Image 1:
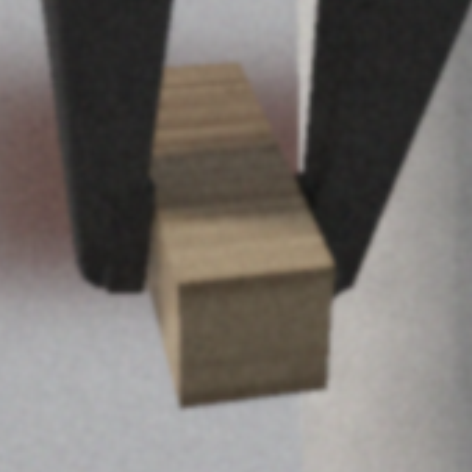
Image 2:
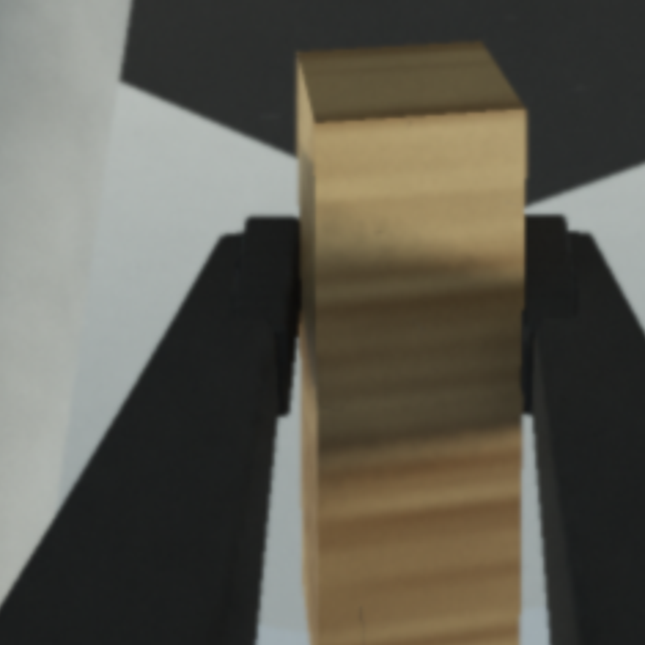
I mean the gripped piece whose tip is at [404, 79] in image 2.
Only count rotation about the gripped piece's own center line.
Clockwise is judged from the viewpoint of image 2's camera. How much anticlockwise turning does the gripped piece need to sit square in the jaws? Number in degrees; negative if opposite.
-10
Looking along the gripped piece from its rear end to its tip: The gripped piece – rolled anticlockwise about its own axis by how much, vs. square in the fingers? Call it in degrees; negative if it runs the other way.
-10
